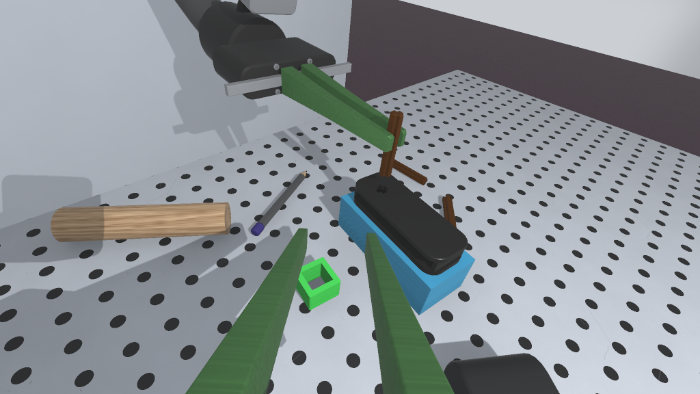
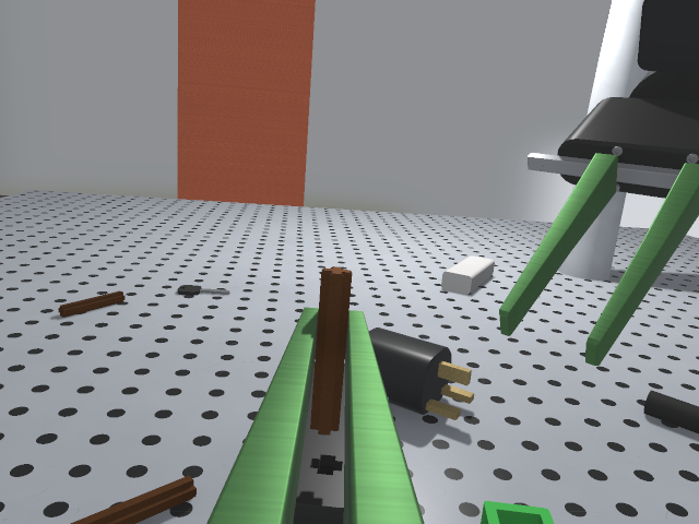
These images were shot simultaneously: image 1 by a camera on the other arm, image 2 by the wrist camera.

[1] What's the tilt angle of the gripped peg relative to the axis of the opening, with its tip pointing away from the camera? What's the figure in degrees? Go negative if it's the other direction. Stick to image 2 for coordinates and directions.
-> 0.2
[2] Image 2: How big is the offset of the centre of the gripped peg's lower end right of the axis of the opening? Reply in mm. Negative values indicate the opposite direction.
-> -1.4
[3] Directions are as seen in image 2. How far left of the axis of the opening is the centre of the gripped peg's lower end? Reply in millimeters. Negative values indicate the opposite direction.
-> 1.4
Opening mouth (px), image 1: (381, 189)
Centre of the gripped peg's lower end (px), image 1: (384, 174)
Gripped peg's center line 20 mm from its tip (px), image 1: (389, 151)
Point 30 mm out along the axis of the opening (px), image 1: (388, 156)
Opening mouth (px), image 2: (326, 464)
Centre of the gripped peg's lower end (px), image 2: (324, 428)
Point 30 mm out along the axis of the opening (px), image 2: (333, 375)
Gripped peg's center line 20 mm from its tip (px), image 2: (329, 367)
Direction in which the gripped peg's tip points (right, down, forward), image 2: [-0.08, 0.97, 0.23]
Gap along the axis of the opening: 13.0 mm
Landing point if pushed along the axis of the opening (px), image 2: (321, 465)
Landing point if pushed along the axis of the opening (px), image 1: (382, 187)
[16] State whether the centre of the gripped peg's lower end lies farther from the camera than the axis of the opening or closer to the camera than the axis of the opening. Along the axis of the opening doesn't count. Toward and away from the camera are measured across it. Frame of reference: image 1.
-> Farther
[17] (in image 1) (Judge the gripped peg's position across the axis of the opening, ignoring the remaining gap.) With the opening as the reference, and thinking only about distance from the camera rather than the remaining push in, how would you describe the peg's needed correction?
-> Closer to the camera
